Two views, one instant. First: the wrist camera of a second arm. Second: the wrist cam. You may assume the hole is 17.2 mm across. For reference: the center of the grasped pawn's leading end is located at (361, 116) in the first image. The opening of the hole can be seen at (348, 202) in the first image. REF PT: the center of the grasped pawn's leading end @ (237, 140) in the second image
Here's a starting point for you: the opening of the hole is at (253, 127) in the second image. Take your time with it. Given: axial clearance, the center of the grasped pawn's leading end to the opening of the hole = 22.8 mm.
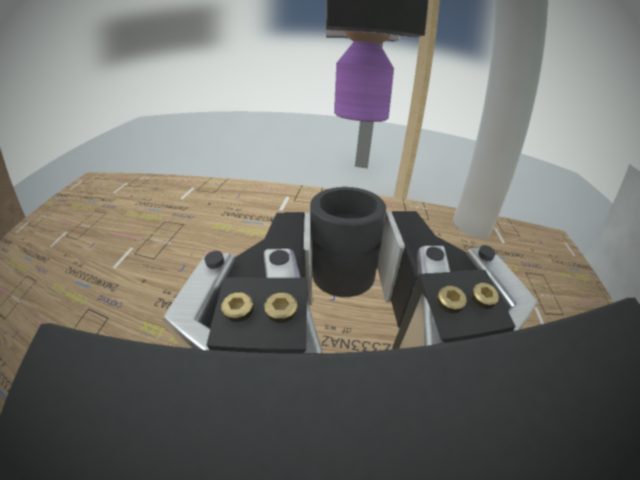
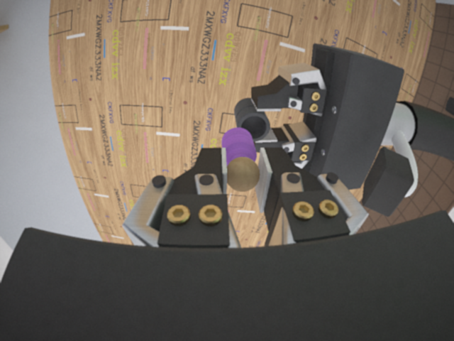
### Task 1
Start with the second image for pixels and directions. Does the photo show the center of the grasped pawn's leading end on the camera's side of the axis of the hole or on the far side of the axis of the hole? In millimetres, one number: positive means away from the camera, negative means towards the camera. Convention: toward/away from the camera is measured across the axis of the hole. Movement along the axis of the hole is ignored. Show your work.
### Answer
The second image: leading end at (237, 140), hole at (253, 127)
The first image: leading end at (361, 116), hole at (348, 202)
Let g be the gap along the axis, d the offset away from the second image's camera, and s the offset to the right in the second image
s ≈ -11.6 mm
In the second image it looks 3.9 mm out along the axis: 0.49 g + 0.87 d + 0.08 s = 3.9
In the first image it looks 26.5 mm out along the axis: 0.87 g - 0.18 d - 0.45 s = 26.5
Solving: g = 22.9 mm, d = -7.4 mm
Final answer: -7.4
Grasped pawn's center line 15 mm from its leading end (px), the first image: (365, 67)
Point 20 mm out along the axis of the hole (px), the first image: (351, 136)
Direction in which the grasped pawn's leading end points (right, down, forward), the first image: [-0.03, 0.80, 0.60]
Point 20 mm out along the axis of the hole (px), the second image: (259, 144)
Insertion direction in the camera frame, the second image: [-0.04, -0.64, 0.77]
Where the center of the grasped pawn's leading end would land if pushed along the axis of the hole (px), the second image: (234, 122)
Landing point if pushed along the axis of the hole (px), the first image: (357, 183)
